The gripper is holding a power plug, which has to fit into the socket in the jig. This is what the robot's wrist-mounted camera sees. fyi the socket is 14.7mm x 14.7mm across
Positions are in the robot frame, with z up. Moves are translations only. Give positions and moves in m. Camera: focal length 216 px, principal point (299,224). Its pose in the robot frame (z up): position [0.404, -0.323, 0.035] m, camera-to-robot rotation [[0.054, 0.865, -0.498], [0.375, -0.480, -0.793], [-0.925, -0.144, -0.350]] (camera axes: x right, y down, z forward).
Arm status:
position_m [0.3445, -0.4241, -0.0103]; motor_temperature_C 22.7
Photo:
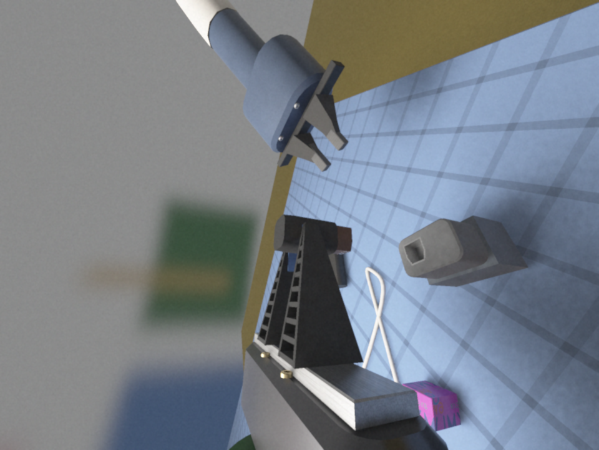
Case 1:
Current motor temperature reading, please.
22.7 C

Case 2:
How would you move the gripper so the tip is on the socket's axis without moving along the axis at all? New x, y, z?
[0.3438, -0.4261, -0.0103]
